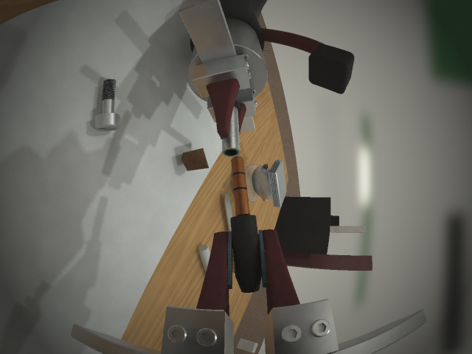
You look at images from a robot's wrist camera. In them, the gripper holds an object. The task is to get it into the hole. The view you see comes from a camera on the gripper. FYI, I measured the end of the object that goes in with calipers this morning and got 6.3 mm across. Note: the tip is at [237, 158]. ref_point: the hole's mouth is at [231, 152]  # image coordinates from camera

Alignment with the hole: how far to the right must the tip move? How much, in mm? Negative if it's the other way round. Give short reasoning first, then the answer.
Tip at [237, 158], hole at [231, 152]
Gap along the axis ≈ 6.9 mm
Pushed straight in, it lands at [236, 146]
Its miss has a component of 5.7 px to the right
Scale that way ≈ 1.88 px/mm
Offset = 5.7 / 1.88 = 3.0 mm
=> -3.0

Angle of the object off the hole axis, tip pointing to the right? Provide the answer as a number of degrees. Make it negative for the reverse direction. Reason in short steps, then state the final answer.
Tip at [237, 158]
50 mm back along its center line: [247, 262]
If it were straight, that would be at [241, 262]
The difference has a component of 6.3 px to the right
At about 2.34 px/mm, that's 6.3 / 2.34 = 2.7 mm
Its rear end leans asin(2.7 / 50) = 3° that way, so its tip points to the left
=> -3

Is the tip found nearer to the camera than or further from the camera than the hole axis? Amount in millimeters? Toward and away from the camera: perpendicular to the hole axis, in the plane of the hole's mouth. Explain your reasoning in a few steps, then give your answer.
Tip at [237, 158], hole at [231, 152]
Gap along the axis ≈ 6.9 mm
Pushed straight in, it lands at [236, 146]
Its miss has a component of 5.6 px nearer to the camera
Scale that way ≈ 0.97 px/mm
Offset = 5.6 / 0.97 = 5.8 mm
=> 5.8 mm nearer
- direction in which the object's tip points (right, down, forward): [-0.09, -0.92, 0.39]
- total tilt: 3°
